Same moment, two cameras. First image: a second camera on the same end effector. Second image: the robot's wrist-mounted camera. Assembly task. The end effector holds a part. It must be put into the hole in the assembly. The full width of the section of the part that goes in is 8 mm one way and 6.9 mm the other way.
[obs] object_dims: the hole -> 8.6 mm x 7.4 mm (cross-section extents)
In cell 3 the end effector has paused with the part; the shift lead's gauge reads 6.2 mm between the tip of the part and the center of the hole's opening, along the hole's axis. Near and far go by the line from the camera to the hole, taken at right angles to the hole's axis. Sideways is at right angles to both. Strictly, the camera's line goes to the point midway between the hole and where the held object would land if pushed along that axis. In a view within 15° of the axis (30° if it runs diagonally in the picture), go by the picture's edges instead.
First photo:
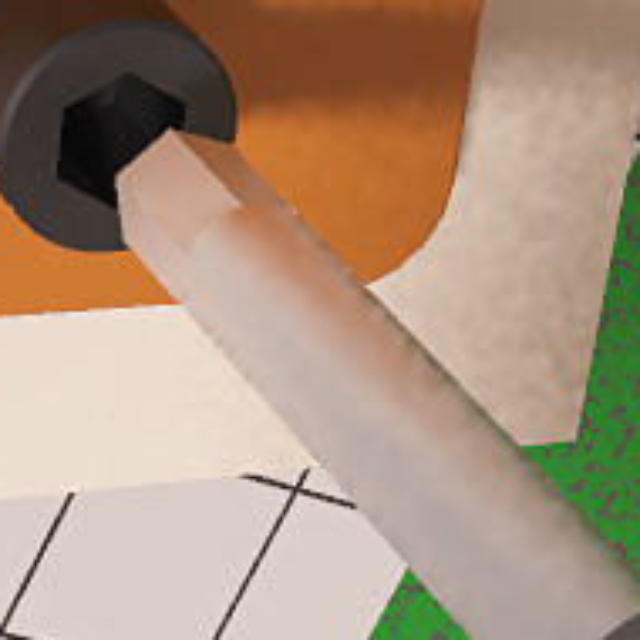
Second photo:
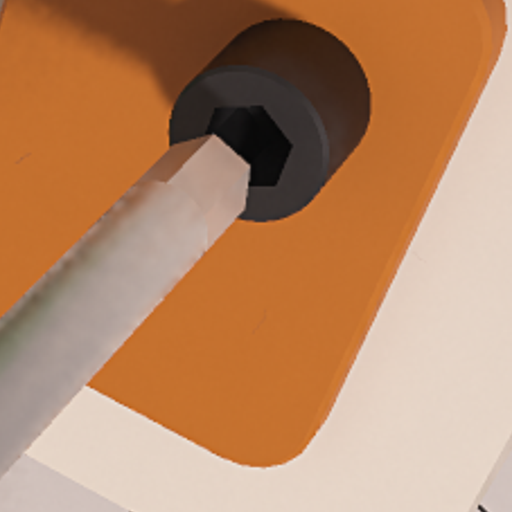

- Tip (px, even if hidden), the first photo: [174, 188]
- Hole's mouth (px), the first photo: [121, 141]
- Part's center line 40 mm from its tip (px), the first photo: [508, 554]
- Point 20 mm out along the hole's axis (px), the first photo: [266, 303]
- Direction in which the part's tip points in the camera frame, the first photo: [-0.51, -0.55, 0.66]
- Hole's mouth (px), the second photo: [245, 147]
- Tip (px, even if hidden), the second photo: [211, 174]
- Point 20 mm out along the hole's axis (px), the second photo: [149, 252]
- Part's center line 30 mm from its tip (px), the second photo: [50, 343]
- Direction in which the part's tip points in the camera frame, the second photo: [0.51, -0.53, 0.67]
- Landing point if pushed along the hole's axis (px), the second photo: [239, 143]
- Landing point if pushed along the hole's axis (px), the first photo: [131, 140]
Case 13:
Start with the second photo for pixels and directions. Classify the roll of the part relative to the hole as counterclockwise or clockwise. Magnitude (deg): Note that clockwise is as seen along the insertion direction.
Counterclockwise, 13°
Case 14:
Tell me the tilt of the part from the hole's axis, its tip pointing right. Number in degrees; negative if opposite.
+1
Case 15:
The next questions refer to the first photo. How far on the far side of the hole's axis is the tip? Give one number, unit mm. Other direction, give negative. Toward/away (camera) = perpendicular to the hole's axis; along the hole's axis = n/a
+0.4
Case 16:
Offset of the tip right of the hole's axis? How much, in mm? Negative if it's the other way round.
+0.4
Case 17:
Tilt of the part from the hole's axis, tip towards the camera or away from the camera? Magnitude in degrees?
0°
